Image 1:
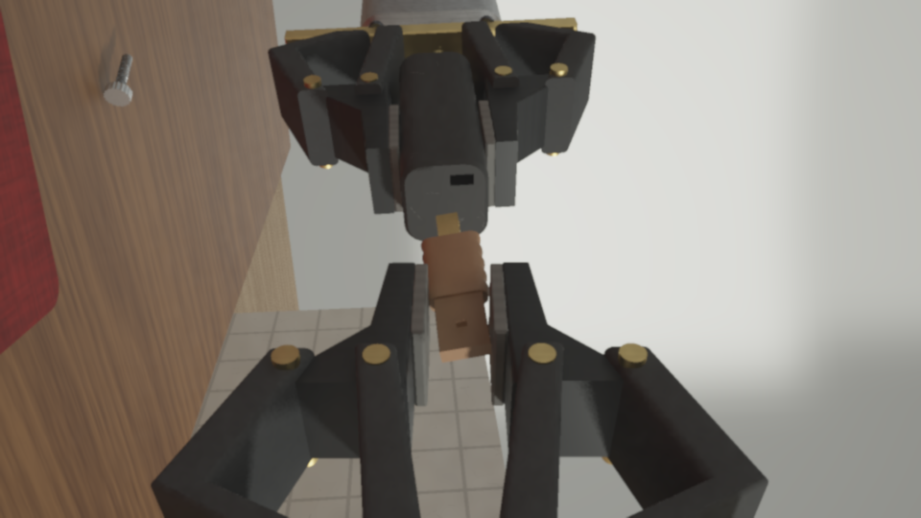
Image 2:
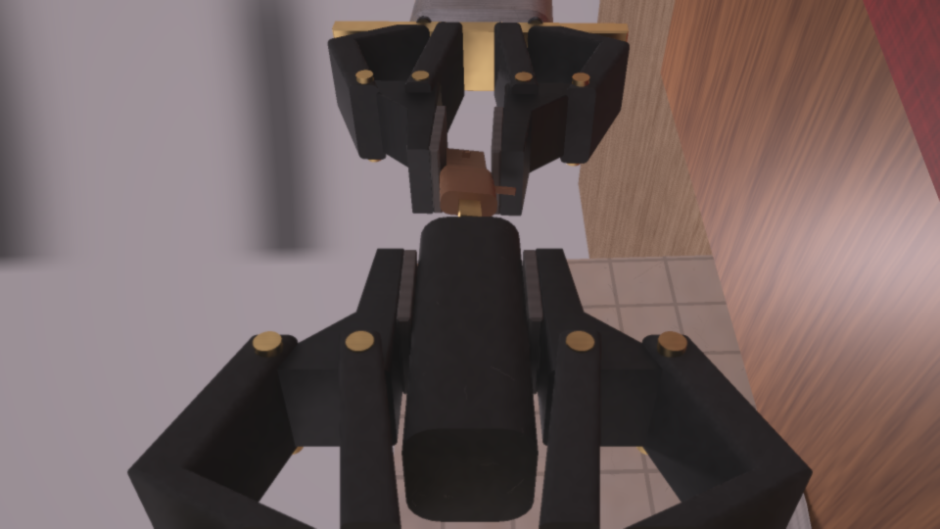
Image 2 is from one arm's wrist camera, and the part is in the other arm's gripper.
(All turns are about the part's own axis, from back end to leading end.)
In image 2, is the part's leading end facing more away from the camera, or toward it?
toward
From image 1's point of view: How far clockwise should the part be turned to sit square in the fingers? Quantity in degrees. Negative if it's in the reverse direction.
7
